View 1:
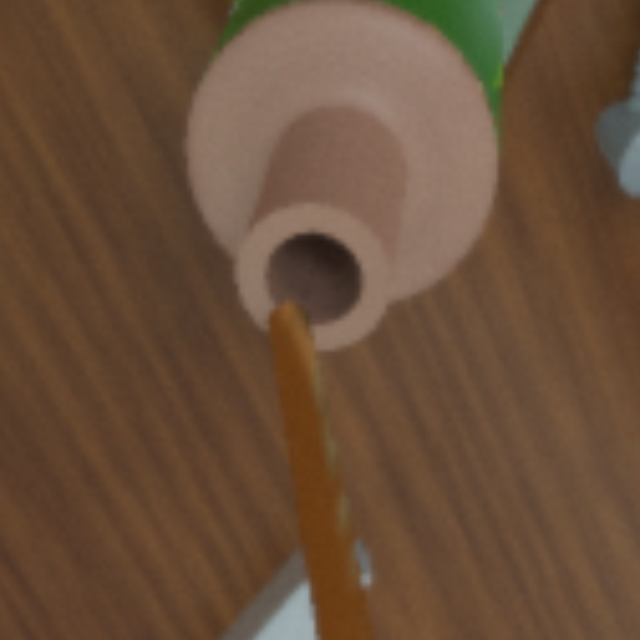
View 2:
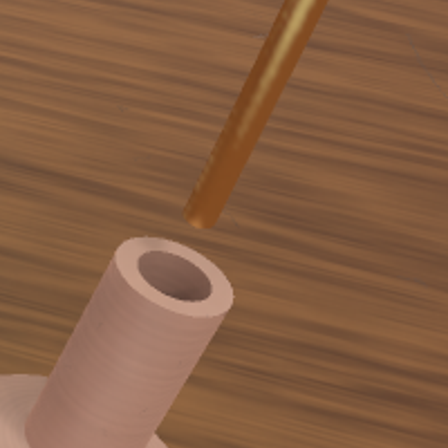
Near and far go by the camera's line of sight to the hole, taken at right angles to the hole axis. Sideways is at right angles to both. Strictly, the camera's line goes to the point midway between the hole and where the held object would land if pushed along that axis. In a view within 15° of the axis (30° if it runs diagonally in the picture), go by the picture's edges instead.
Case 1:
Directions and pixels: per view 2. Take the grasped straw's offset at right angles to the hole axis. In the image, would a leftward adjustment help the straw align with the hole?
No
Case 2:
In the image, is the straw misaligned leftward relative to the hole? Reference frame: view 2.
Yes
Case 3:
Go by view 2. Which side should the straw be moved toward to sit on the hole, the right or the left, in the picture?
right
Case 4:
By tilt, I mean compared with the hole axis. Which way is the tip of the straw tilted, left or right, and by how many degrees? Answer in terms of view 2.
Right, 2.4 degrees
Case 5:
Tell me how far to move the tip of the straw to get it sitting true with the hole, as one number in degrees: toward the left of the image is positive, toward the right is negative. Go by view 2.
2.4°
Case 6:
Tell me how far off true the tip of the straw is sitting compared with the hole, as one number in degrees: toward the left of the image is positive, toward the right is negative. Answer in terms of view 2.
-2.4°
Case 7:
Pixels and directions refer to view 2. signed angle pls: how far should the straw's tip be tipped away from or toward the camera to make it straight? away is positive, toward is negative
-9.9°
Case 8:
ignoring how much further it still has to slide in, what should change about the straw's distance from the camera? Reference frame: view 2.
make it closer
